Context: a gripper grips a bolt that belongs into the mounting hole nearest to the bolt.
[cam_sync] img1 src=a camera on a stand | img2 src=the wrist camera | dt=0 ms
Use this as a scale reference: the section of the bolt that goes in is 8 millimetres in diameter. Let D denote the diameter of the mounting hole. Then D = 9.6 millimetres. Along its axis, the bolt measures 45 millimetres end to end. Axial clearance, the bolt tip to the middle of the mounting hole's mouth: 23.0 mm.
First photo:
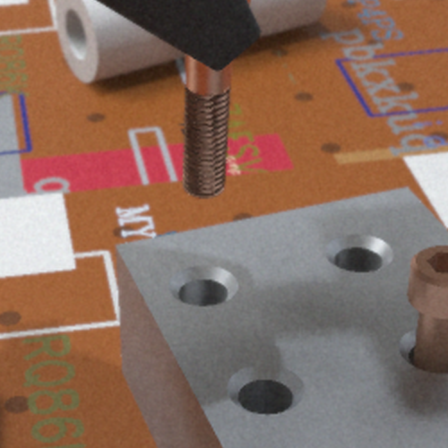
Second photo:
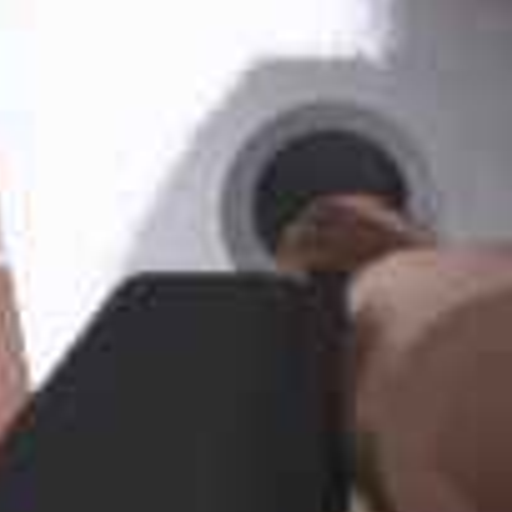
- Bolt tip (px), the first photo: (203, 185)
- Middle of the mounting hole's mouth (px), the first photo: (203, 285)
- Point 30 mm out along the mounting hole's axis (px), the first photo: (202, 148)
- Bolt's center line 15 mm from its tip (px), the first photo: (206, 118)
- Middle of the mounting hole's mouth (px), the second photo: (330, 211)
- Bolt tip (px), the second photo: (349, 268)
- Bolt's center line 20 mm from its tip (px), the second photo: (411, 327)
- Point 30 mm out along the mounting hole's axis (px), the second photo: (323, 289)
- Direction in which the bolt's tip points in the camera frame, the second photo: [-0.23, -0.04, 0.97]
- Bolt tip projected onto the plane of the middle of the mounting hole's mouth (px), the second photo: (351, 211)
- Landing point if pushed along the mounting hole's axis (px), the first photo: (204, 289)
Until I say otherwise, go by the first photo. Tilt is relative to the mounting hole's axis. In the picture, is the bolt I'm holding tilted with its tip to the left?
Yes
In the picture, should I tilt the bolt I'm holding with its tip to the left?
No
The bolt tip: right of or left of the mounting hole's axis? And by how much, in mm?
0 mm
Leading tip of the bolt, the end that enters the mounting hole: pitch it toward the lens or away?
Toward the lens
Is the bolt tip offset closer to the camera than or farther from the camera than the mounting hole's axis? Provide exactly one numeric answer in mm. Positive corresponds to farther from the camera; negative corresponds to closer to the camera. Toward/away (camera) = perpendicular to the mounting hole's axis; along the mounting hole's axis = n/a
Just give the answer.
-1
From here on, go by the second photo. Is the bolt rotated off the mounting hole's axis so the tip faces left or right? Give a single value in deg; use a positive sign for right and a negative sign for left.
-8
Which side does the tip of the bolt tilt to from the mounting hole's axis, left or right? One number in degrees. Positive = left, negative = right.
8
